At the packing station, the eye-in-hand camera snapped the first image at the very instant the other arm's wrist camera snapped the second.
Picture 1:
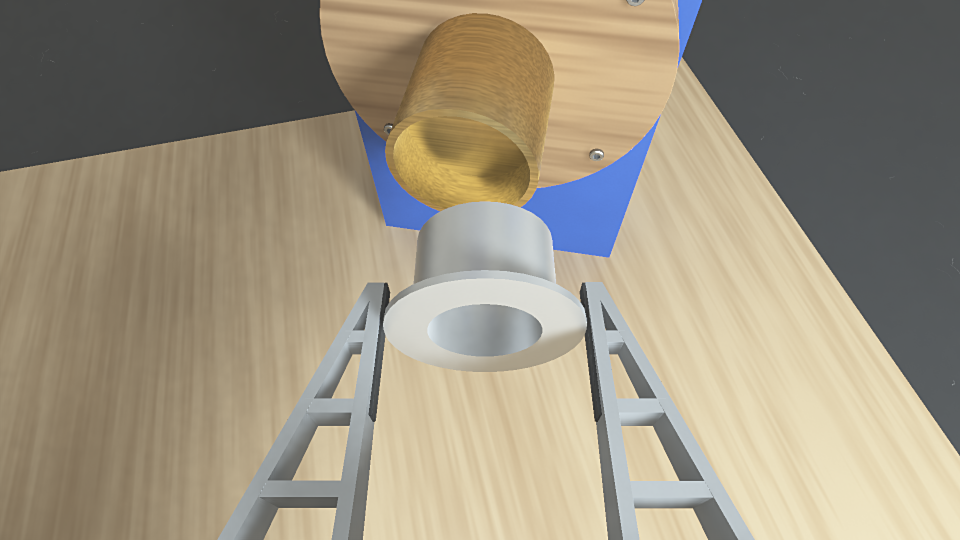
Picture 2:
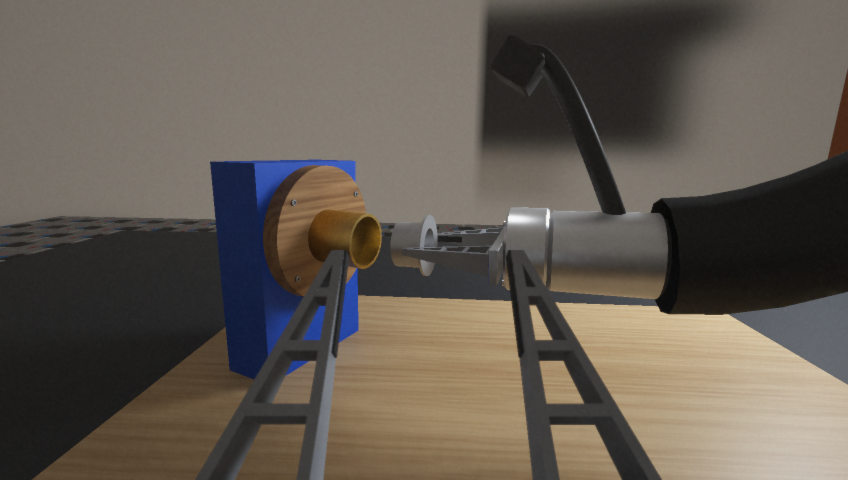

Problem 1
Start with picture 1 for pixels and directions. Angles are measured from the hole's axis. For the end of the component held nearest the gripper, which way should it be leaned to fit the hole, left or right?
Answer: left

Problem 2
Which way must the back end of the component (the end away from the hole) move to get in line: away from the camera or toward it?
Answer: Away from the camera

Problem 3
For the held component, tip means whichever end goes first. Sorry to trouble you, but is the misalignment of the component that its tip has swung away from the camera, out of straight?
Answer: Yes

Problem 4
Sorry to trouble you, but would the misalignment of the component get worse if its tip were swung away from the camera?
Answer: Yes

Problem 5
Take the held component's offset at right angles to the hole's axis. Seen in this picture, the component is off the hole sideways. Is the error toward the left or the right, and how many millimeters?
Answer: Toward the right, 11 mm
